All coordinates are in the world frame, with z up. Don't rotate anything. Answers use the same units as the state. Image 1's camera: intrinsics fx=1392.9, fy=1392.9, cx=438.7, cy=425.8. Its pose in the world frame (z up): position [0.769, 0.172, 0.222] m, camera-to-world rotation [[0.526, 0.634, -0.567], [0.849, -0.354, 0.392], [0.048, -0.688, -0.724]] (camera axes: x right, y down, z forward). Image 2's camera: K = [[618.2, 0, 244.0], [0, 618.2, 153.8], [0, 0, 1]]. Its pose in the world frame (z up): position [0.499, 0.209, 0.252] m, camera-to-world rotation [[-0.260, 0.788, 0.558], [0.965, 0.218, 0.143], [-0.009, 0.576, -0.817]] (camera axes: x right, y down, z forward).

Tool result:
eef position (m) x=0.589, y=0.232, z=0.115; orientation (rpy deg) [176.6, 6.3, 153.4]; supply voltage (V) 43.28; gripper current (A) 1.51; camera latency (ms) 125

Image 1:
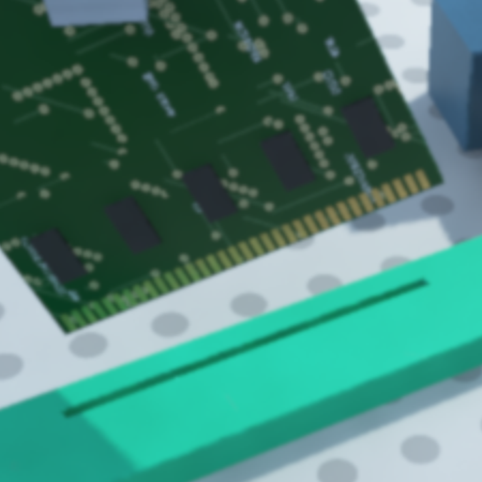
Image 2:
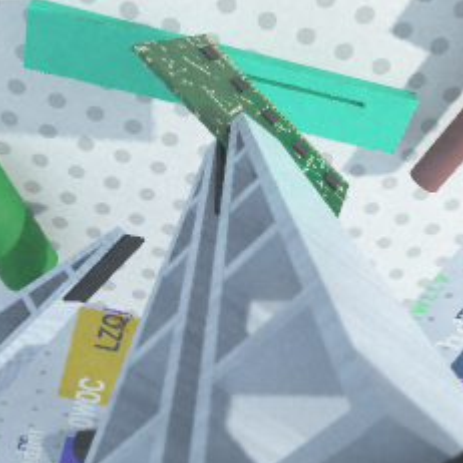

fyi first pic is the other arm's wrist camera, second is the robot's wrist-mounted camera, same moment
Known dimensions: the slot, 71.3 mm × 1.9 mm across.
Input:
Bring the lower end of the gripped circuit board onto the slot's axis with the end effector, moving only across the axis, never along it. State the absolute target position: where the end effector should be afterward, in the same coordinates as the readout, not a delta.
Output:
x=0.589, y=0.232, z=0.115
